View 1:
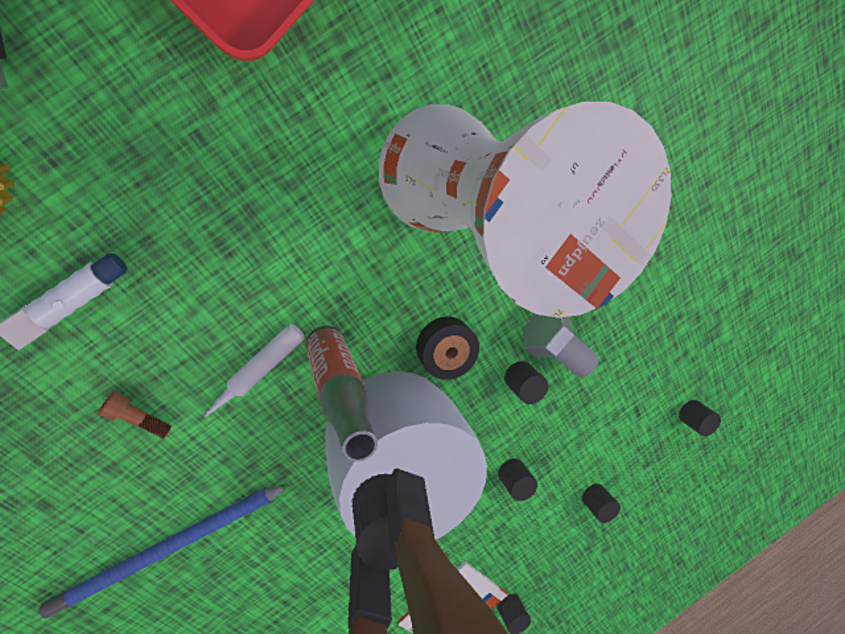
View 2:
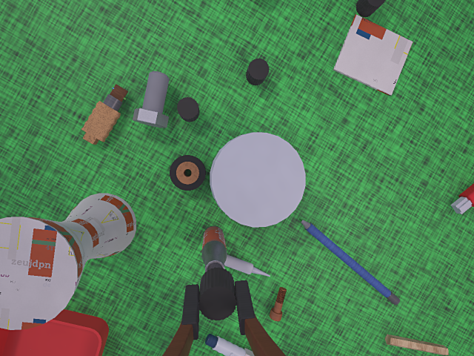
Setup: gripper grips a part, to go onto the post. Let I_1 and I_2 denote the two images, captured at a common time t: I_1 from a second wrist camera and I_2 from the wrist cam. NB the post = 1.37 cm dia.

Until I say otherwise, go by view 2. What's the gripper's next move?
Tilt the part's tail end 7 degrees to the near side, pivoting on its leading end. Shift the part 1 mm left and 3 mm to the far side. Then slide it straight on.
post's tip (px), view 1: (360, 447)
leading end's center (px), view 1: (382, 499)
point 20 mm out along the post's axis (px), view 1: (371, 481)
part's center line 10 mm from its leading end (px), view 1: (386, 519)
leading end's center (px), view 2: (217, 282)
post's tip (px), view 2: (214, 270)
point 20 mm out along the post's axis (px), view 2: (215, 282)
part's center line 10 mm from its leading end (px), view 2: (217, 292)
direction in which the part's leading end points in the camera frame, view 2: [-0.08, -0.18, 0.98]
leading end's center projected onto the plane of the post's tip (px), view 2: (216, 266)
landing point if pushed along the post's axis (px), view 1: (365, 450)
